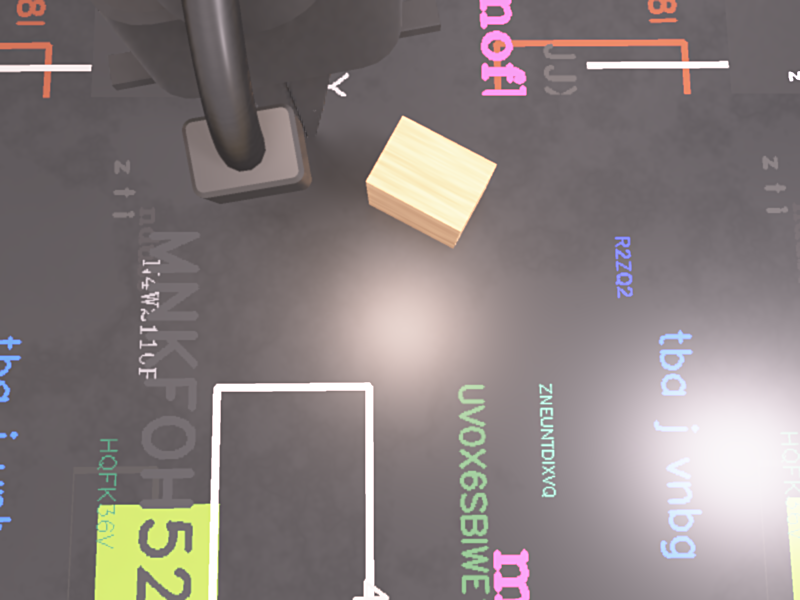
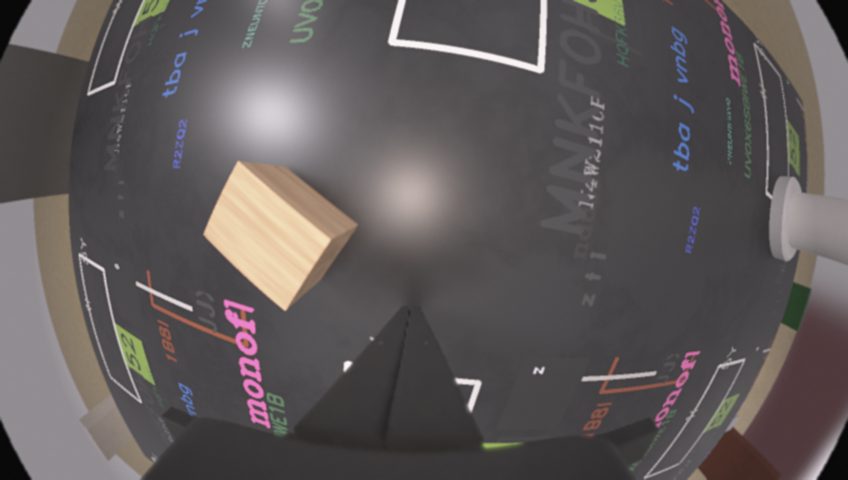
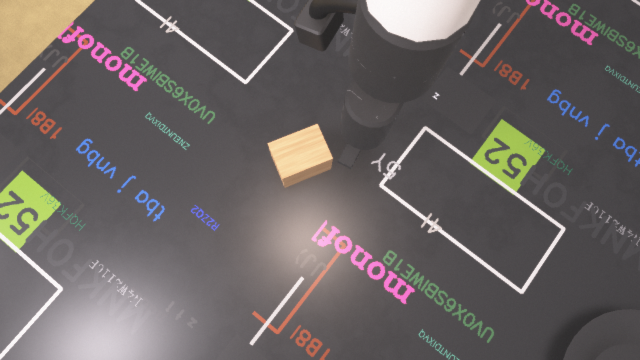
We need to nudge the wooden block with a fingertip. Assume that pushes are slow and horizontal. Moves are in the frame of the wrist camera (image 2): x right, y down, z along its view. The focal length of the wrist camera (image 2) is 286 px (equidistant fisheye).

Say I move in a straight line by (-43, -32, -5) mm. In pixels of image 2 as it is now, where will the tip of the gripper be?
(322, 249)

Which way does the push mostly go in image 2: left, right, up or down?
left

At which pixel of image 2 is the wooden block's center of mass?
(282, 229)

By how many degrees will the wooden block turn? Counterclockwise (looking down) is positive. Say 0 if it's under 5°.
0
